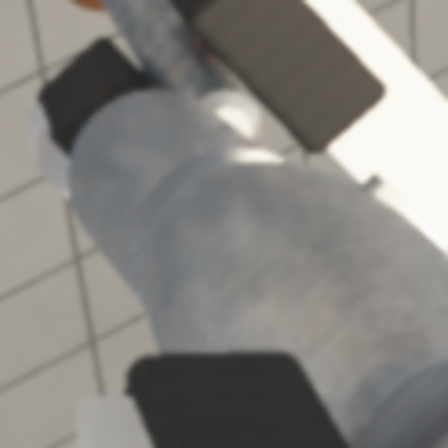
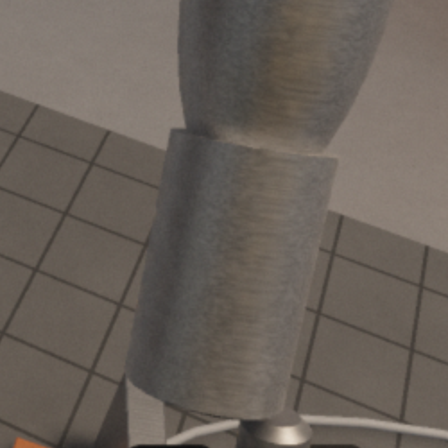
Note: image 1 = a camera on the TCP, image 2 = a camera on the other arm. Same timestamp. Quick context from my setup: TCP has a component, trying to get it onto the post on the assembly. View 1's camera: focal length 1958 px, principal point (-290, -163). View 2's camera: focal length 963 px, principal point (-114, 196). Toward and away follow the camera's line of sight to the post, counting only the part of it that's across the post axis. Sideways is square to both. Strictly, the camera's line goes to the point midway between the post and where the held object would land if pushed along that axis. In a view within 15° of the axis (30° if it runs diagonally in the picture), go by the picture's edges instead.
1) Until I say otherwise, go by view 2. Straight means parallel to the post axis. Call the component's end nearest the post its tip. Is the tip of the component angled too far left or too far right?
Too far left

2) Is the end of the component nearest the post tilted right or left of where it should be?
left

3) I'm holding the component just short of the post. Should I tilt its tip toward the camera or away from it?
Away from the camera.

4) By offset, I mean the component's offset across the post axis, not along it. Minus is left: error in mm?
-7.0 mm

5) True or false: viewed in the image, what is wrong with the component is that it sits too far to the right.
False

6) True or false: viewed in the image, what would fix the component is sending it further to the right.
True
